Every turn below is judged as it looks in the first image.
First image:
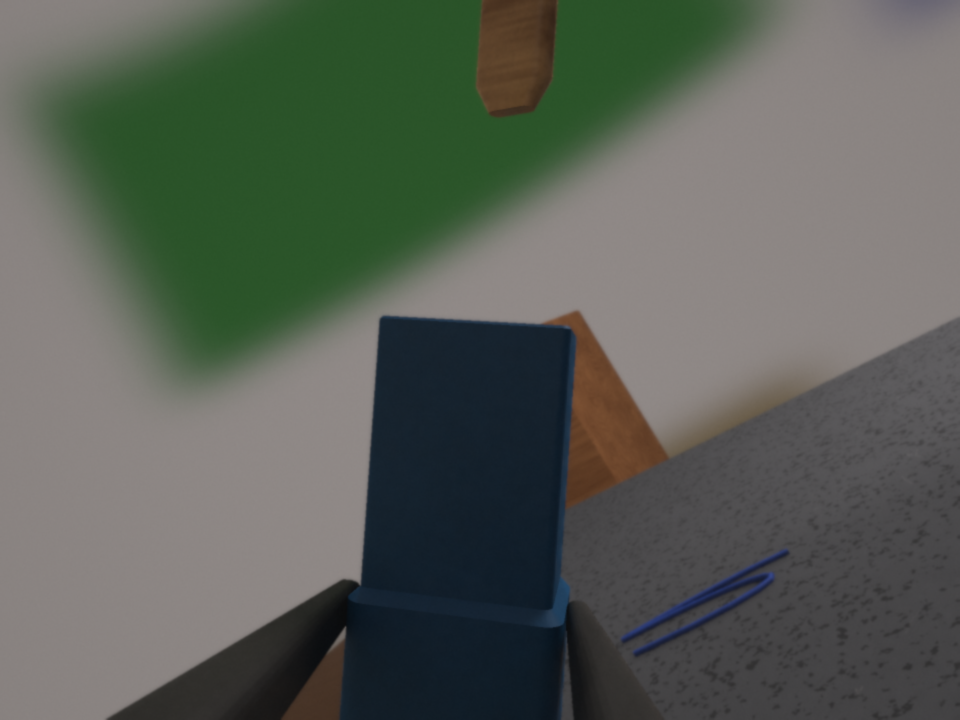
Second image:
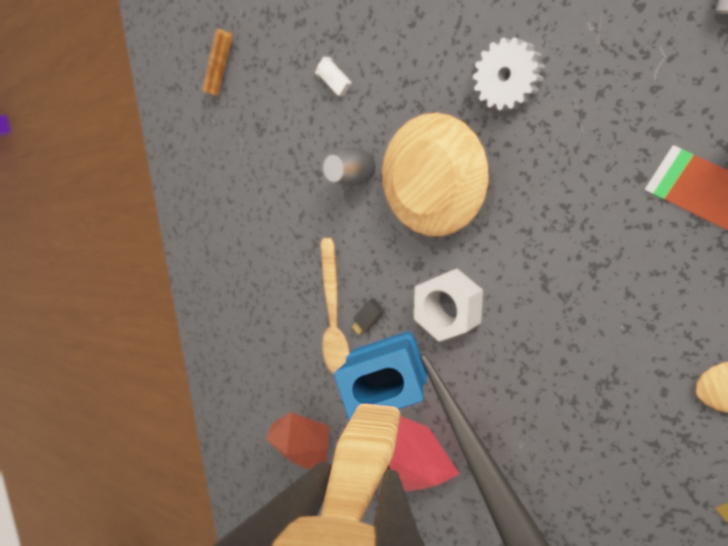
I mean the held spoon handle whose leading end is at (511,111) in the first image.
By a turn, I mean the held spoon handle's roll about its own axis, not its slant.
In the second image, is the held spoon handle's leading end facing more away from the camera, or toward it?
Away
